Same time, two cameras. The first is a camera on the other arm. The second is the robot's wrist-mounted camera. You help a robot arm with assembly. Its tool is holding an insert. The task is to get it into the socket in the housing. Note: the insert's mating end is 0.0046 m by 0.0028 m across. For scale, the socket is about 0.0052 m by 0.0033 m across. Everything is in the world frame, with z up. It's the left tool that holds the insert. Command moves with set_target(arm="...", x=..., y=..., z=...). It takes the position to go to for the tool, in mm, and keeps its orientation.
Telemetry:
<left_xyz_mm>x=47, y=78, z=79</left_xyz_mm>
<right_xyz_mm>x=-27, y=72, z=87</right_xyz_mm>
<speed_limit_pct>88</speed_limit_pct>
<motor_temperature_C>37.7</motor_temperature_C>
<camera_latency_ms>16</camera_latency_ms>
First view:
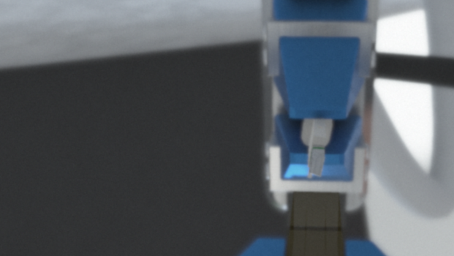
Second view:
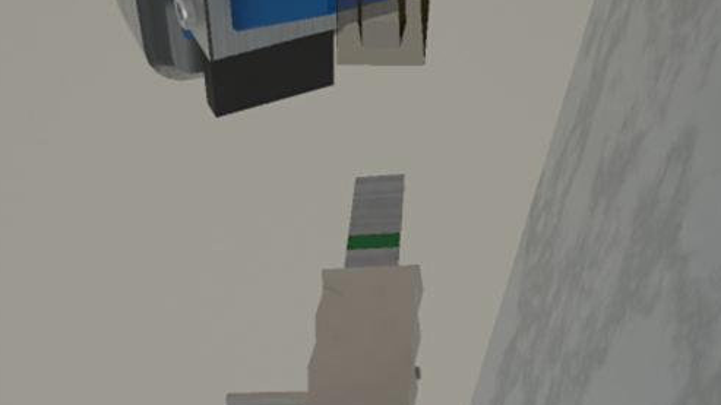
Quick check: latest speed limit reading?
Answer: 88%
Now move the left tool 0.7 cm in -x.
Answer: set_target(arm="left", x=40, y=78, z=79)
